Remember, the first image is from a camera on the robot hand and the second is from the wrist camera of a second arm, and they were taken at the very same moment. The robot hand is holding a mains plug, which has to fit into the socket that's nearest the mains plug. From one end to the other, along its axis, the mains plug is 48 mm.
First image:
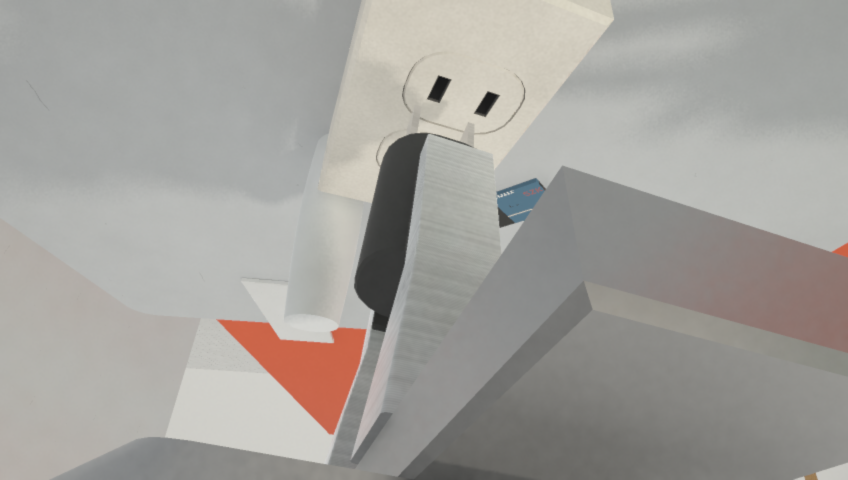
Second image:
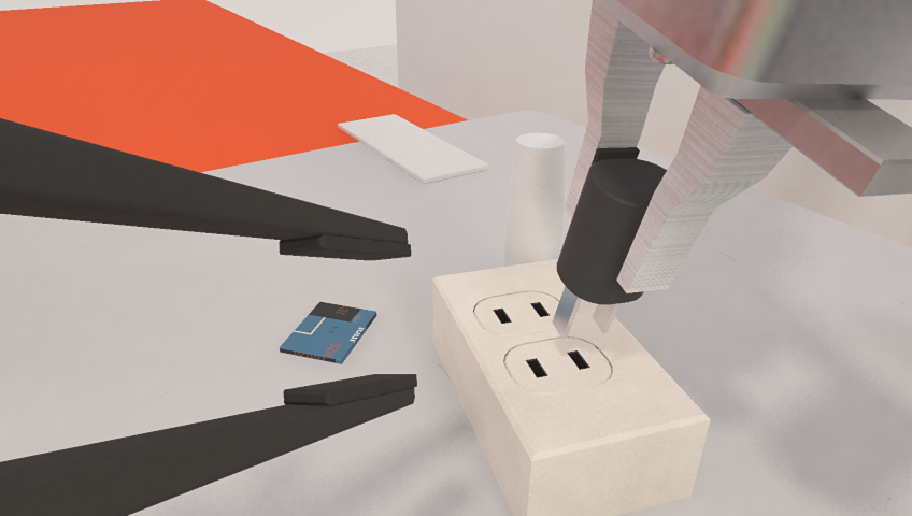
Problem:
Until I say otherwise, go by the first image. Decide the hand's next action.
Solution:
Swing the mains plug's back end 14 degrees further from the camera, pivoting on its tip. Turn it 3 degrees clockwise, as seen from its back end. Move the mains plug 5.1 mm to the right and 2.0 mm further from the camera. Then slide it straight in.
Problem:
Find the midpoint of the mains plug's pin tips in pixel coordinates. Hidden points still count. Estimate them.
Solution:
(440, 124)
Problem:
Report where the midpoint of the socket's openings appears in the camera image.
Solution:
(463, 97)
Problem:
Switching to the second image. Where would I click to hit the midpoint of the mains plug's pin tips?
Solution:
(579, 328)
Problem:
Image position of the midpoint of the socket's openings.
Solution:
(557, 363)
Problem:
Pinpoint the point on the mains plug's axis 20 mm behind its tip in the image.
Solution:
(601, 273)
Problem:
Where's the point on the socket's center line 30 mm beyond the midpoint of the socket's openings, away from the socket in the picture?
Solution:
(567, 270)
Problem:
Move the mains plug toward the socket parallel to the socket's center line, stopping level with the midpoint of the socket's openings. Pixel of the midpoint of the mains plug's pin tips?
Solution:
(575, 360)
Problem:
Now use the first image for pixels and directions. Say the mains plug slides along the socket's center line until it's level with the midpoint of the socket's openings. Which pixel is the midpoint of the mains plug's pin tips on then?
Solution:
(442, 90)
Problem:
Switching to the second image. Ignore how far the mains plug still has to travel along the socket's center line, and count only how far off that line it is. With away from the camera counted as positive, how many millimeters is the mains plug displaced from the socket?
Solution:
2.5 mm
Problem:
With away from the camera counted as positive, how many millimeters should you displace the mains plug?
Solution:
-2.5 mm
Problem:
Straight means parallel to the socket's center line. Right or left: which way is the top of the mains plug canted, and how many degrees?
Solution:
Right, 11 degrees
